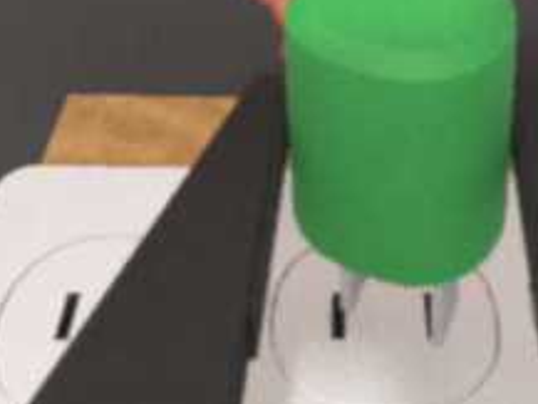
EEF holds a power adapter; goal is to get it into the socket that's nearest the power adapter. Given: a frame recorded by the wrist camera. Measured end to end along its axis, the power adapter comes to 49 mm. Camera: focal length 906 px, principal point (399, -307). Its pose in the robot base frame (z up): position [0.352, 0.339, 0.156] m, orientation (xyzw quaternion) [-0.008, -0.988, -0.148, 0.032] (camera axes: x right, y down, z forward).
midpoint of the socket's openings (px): (385, 315)
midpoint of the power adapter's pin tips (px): (399, 309)
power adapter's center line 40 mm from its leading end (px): (399, 56)
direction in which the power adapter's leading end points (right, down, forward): [0.00, 0.96, 0.29]
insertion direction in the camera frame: [-0.08, 0.95, 0.29]
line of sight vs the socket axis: 39.0 degrees
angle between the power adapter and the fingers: 90.0 degrees
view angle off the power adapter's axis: 38.8 degrees
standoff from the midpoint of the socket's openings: 3 mm
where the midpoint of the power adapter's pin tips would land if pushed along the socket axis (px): (397, 328)

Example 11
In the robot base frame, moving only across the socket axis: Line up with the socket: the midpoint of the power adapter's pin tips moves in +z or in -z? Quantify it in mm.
-z, 2 mm

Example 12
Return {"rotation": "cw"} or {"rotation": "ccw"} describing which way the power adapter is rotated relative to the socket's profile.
{"rotation": "cw"}

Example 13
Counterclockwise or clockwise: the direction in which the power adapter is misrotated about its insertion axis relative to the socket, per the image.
clockwise

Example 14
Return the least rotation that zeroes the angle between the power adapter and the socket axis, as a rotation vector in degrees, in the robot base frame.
[0, 0, -5]

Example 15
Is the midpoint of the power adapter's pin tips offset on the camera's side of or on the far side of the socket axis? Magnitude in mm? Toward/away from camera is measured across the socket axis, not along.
camera's side, 2 mm

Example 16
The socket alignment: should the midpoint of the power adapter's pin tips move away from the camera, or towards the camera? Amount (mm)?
away, 2 mm

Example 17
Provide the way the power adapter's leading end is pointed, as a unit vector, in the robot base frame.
[0.01, 1.00, 0.00]

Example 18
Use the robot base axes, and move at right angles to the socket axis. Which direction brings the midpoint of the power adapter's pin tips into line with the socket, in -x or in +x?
+x

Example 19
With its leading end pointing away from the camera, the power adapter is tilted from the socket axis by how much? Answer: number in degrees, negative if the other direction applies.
+0.7

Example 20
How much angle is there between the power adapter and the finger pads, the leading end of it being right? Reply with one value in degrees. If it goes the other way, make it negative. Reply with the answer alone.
0.0

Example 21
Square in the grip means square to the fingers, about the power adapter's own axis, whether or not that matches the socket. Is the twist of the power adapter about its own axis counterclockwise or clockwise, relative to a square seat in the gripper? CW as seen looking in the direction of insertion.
clockwise
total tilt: 4.7 degrees
